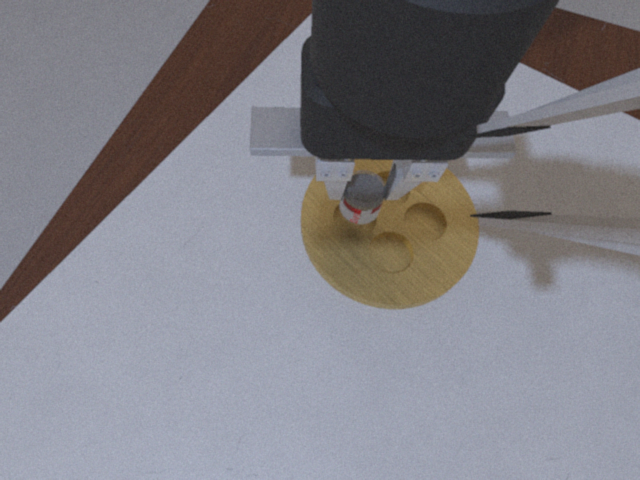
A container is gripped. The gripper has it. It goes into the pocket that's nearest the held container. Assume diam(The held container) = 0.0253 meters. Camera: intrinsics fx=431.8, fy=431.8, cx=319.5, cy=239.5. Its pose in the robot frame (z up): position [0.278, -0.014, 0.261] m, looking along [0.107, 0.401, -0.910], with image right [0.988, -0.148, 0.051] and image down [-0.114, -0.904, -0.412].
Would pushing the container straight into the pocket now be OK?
Yes. It's lined up and straight, so push it straight in.
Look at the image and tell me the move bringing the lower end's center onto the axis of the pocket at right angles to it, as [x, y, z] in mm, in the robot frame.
[-1.0, 0.2, 0.0]
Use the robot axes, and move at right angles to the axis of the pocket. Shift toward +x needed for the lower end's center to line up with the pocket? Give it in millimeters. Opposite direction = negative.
-1
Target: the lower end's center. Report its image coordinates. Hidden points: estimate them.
(358, 208)
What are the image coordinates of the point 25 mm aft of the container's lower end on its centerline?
(364, 188)
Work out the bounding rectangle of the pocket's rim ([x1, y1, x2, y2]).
[333, 198, 376, 237]
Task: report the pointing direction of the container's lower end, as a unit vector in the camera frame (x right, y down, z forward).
[-0.06, 0.41, 0.91]
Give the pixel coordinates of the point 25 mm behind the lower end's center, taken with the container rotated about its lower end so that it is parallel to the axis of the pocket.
(364, 188)
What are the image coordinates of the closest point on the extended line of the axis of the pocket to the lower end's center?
(357, 208)
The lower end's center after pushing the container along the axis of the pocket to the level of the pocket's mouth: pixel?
(356, 217)
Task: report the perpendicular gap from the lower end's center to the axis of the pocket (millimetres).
1 mm
